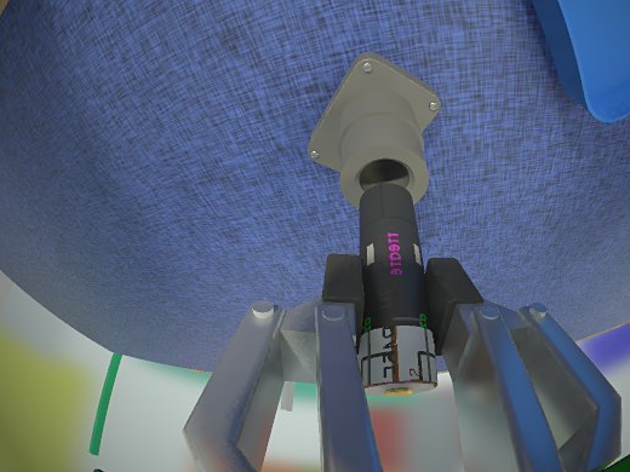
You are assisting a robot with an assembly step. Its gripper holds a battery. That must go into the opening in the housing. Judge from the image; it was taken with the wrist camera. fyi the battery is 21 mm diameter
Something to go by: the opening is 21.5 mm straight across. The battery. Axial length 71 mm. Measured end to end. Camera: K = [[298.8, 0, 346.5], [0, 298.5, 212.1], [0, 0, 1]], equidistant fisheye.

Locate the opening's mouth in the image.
(384, 182)

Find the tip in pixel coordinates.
(386, 202)

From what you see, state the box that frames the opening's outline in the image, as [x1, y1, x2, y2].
[359, 162, 410, 201]

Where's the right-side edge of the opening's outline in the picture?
(410, 180)

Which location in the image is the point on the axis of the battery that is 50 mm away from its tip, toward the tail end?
(395, 323)

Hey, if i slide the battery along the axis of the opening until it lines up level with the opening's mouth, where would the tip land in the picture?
(384, 185)

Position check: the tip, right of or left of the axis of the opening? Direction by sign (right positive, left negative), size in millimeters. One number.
-0.2

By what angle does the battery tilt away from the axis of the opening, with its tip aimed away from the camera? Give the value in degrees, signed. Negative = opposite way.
0.0
